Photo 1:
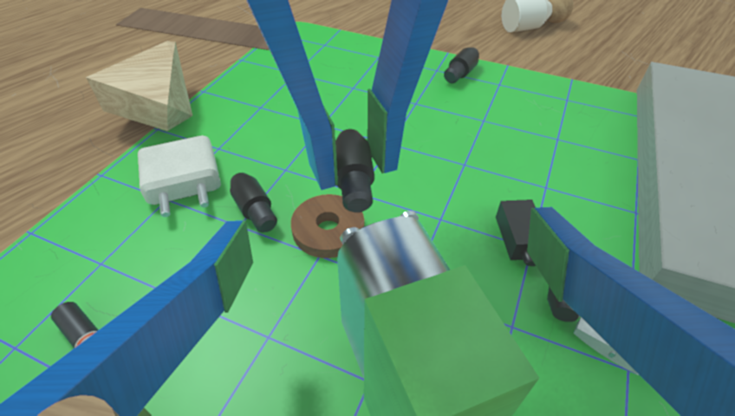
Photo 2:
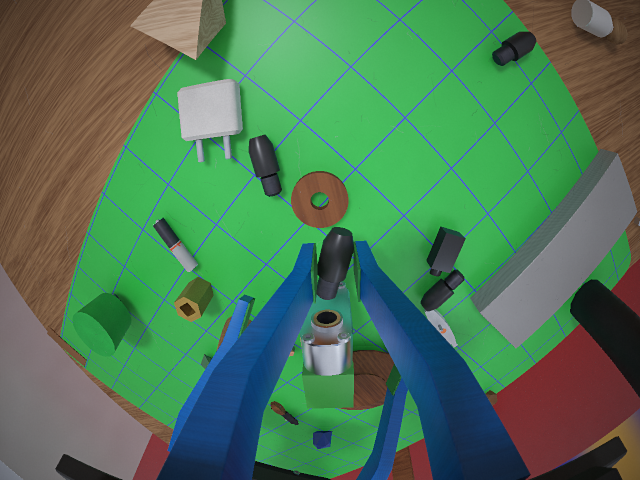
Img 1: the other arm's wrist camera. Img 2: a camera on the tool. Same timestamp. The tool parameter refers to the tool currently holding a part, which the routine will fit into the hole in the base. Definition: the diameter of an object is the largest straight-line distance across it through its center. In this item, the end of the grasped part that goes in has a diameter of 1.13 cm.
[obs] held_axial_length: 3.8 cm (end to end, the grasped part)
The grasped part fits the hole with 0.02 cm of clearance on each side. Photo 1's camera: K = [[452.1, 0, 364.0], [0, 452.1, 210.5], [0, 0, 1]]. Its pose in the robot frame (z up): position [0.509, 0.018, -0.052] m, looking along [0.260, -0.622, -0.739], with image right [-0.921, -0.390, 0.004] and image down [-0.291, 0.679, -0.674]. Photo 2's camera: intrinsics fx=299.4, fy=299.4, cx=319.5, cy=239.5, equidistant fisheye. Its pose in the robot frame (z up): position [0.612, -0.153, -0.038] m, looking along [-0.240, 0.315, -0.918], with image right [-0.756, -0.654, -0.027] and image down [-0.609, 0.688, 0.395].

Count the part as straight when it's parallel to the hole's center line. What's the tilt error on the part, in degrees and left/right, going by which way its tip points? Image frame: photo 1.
15° left
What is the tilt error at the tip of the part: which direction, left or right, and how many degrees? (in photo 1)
Left, 15°
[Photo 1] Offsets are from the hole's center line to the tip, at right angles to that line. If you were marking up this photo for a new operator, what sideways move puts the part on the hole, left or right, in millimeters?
Left, 1.3 mm
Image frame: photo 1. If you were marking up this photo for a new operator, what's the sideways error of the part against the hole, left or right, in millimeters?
Right, 1.3 mm
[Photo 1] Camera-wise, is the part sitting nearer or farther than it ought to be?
nearer
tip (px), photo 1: (358, 205)
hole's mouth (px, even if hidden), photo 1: (377, 249)
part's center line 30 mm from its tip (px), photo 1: (351, 151)
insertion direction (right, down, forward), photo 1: [0.36, 0.69, -0.63]
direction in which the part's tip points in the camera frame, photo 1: [0.11, 0.75, -0.65]
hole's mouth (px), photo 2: (326, 317)
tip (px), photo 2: (325, 295)
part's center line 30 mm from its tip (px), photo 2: (338, 246)
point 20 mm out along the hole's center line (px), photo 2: (325, 288)
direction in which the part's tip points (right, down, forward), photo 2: [-0.20, 0.89, 0.41]
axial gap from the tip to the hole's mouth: 18.2 mm
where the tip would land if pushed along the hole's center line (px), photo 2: (326, 321)
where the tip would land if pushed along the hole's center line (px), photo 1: (377, 242)
